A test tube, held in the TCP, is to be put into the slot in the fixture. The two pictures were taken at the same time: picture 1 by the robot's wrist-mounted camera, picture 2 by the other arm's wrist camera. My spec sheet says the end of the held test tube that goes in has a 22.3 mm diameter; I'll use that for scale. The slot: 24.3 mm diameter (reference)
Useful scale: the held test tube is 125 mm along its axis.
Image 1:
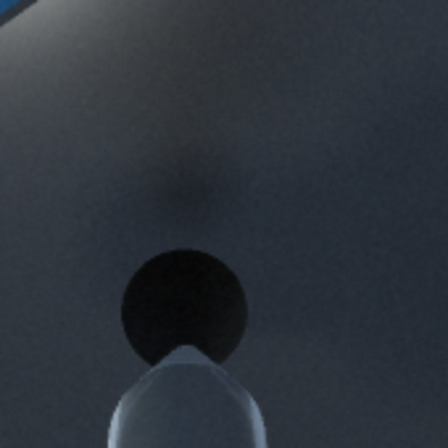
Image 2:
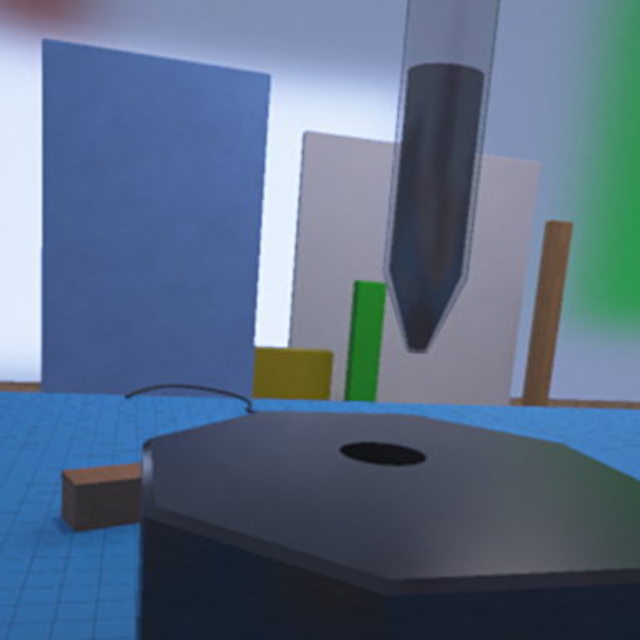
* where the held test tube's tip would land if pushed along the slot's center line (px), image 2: (405, 457)
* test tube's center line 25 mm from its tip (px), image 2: (426, 255)
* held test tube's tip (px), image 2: (416, 351)
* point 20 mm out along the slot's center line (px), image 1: (184, 371)
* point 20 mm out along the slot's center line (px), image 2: (389, 382)

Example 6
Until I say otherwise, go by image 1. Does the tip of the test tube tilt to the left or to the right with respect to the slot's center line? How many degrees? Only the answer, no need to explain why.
0°
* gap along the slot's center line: 29.0 mm
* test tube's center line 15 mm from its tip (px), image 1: (187, 419)
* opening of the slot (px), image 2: (382, 453)
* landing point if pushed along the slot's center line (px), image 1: (185, 277)
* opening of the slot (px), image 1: (184, 312)

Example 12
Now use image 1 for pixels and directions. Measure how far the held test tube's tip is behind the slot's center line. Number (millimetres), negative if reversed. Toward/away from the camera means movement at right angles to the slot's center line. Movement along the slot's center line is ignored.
-6.6

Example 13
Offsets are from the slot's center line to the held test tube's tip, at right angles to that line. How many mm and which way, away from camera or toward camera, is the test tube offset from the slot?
6.6 mm toward the camera.
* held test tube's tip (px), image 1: (186, 362)
